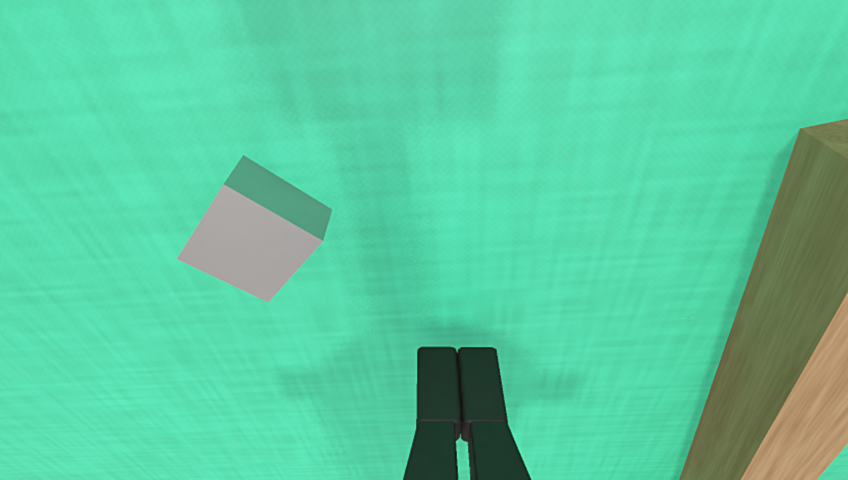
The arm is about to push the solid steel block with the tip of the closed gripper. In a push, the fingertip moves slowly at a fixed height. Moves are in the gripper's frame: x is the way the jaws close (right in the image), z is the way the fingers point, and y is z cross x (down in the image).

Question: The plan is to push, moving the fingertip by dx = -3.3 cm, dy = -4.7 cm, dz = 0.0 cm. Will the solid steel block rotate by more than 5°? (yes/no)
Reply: yes

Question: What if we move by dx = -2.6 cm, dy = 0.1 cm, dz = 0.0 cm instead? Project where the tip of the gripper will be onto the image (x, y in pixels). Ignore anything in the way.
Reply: (358, 359)

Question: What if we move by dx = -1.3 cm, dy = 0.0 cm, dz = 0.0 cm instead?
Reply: (406, 356)

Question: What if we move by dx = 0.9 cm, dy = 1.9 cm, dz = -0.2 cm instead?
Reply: (482, 401)

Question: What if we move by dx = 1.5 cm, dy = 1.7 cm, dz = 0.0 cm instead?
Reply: (504, 391)
